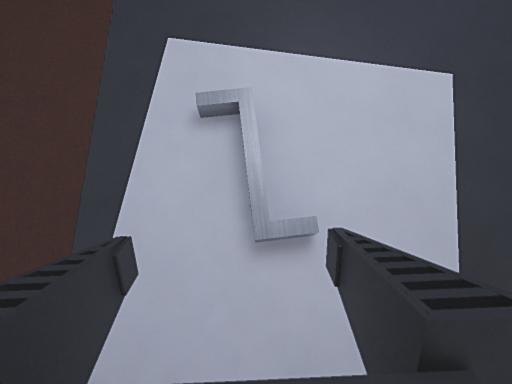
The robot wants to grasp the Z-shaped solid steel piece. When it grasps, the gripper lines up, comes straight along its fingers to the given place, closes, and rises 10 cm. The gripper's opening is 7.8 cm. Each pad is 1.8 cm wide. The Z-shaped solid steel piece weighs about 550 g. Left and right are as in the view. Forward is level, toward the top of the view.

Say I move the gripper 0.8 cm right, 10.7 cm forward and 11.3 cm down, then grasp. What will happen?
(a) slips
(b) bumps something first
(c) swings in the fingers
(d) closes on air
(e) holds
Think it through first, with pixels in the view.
Open fingertips: (208, 137) and (296, 134)
Their height above the table: 3.0 cm
Way in: clear.
Between the pads: nothing. They close 0.3 cm short of it.
Answer: d

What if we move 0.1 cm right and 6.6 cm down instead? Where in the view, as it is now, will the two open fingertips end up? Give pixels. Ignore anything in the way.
(179, 261) and (303, 256)

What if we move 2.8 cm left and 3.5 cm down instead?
(107, 258) and (257, 252)

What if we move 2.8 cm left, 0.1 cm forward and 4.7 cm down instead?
(117, 258) and (256, 252)

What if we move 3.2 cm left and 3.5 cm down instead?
(99, 258) and (249, 252)
